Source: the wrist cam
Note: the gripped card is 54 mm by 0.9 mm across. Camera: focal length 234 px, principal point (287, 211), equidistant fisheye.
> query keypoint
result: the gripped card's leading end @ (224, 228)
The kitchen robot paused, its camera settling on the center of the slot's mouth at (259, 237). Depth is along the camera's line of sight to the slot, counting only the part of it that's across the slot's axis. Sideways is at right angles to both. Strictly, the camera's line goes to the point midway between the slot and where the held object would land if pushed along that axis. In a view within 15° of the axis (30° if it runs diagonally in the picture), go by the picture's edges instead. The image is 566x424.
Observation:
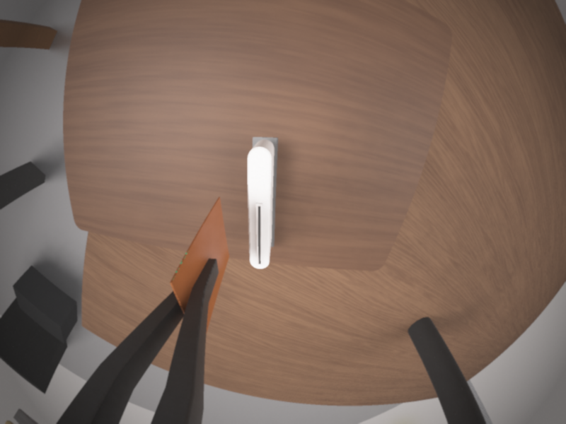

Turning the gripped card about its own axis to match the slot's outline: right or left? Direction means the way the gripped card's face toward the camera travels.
Right

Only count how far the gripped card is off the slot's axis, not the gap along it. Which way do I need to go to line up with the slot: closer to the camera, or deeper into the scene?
Deeper into the scene.

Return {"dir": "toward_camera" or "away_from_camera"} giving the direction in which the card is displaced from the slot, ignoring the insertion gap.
{"dir": "toward_camera"}
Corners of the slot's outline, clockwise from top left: (257, 206), (260, 206), (260, 264), (258, 263)
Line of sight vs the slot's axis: 32°
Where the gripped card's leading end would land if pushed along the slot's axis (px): (226, 224)
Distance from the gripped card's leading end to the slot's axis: 28 mm
